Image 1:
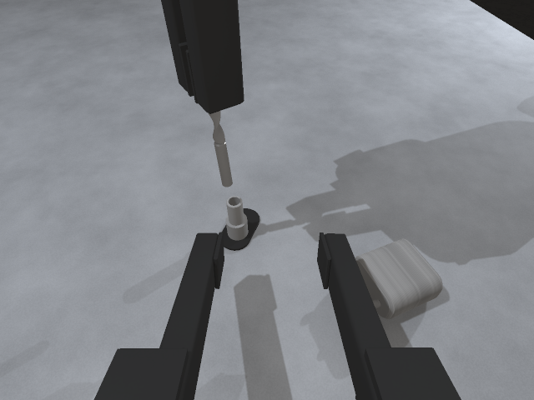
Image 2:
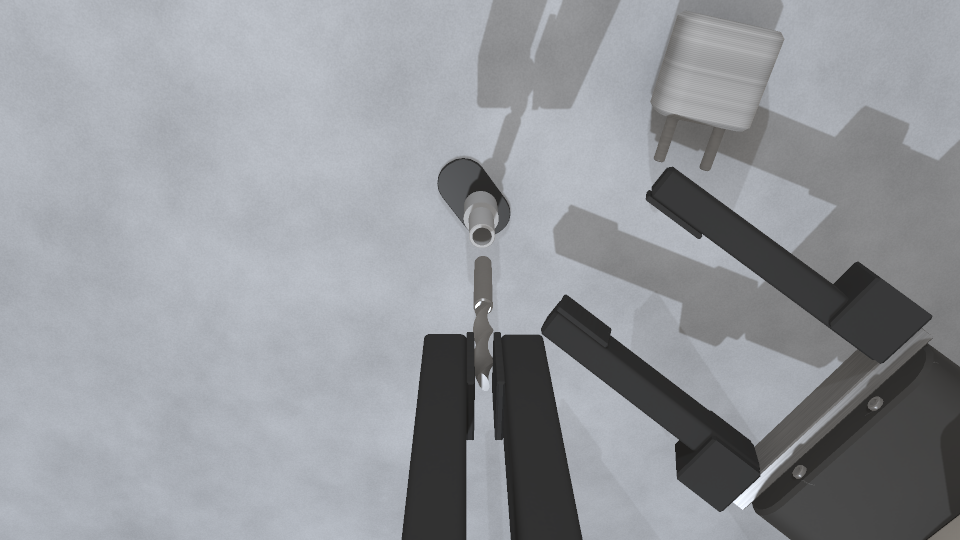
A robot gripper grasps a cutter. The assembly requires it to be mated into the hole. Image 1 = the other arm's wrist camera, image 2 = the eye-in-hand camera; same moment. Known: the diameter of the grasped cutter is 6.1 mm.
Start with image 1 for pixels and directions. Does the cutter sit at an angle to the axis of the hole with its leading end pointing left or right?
Right
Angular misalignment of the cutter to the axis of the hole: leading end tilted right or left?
Right
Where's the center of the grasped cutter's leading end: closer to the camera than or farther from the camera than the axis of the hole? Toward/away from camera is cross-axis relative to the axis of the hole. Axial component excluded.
Closer
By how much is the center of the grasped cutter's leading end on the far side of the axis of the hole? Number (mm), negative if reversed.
-1.2
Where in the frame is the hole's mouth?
(234, 201)
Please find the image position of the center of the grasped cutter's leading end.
(227, 184)
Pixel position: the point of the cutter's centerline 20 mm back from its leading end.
(222, 157)
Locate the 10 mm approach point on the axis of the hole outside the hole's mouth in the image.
(232, 189)
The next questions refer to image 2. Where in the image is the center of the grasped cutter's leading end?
(483, 262)
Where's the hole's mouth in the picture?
(482, 236)
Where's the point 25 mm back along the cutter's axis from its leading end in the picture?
(483, 299)
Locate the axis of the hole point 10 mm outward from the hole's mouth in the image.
(482, 247)
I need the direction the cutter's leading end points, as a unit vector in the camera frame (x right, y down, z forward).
[0.00, -0.48, 0.88]
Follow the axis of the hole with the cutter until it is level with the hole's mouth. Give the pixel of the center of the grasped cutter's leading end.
(482, 243)
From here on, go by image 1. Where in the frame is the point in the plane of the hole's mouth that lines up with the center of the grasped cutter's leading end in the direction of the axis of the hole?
(230, 203)
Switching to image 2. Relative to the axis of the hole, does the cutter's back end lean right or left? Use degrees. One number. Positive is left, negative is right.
1
